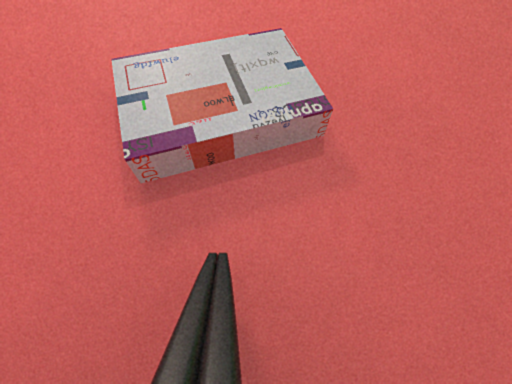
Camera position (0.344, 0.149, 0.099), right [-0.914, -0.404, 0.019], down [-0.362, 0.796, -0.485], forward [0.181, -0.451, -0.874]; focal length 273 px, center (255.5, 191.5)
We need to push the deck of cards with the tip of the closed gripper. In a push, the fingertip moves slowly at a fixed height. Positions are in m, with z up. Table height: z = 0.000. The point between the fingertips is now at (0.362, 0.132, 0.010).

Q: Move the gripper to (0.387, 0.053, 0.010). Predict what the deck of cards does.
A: It slides, and turns counterclockwise by about 30° (seen from above).

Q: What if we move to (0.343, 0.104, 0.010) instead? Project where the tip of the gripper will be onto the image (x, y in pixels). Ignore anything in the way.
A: (304, 213)

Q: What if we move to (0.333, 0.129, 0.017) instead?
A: (311, 288)

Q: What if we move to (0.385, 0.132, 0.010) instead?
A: (160, 237)
